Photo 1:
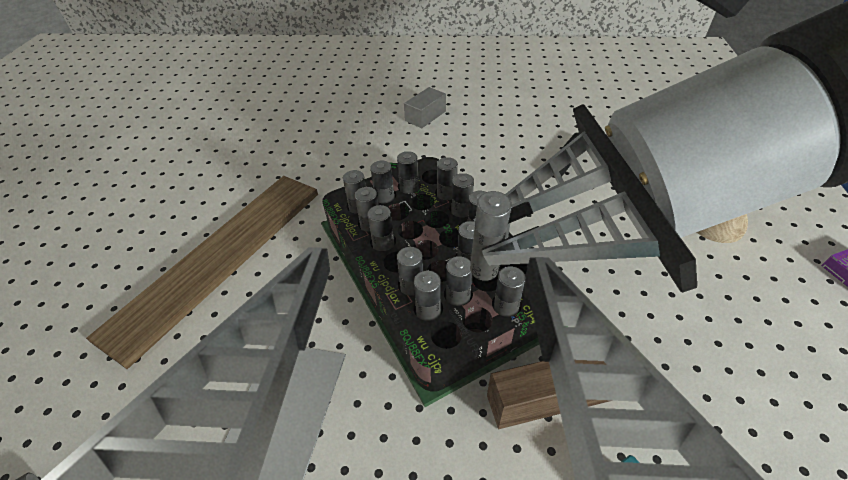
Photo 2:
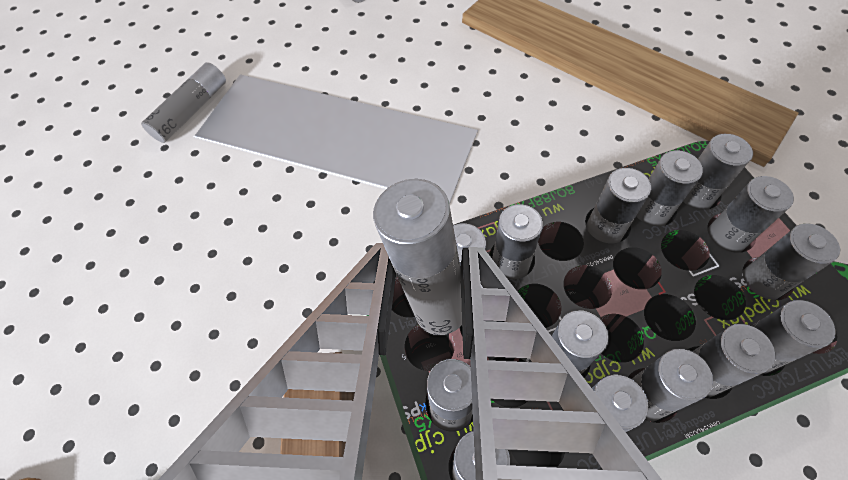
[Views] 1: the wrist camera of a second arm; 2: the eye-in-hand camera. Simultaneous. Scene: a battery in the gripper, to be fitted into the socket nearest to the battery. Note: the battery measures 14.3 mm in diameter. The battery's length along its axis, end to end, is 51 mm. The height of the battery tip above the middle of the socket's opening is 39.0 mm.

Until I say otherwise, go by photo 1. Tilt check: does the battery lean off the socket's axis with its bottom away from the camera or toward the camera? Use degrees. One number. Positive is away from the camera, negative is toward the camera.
6
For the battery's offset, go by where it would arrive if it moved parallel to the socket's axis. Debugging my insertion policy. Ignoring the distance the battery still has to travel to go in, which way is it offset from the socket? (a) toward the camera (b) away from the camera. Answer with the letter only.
b
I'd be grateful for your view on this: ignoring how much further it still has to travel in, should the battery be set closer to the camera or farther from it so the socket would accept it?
closer
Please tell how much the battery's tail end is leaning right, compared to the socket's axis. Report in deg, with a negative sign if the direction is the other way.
2
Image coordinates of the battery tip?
[484, 268]
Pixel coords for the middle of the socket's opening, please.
[477, 319]
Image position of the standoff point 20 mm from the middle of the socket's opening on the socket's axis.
[479, 298]
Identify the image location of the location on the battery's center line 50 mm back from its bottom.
[494, 202]
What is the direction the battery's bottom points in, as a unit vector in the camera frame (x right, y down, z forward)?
[0.02, 0.59, 0.81]
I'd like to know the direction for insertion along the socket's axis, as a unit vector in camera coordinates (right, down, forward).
[0.03, 0.67, 0.74]
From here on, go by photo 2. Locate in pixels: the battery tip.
[441, 310]
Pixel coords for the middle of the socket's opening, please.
[429, 346]
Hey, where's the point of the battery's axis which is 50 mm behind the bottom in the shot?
[410, 208]
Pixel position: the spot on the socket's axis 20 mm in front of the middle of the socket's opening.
[427, 326]
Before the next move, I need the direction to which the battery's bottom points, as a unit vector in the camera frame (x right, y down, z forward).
[0.14, 0.49, 0.86]
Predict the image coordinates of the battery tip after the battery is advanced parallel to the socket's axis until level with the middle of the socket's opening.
[442, 352]
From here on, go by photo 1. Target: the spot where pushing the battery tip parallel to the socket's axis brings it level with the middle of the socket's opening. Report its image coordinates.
[479, 312]
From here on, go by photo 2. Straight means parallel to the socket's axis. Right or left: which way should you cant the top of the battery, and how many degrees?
Right, 6 degrees
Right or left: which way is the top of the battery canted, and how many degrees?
Left, 6 degrees
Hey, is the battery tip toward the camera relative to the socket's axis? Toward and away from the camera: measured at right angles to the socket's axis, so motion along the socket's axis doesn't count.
Yes
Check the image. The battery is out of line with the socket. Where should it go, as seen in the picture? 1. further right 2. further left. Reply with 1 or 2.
2
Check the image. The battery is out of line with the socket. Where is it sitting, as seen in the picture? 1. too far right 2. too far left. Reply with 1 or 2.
1
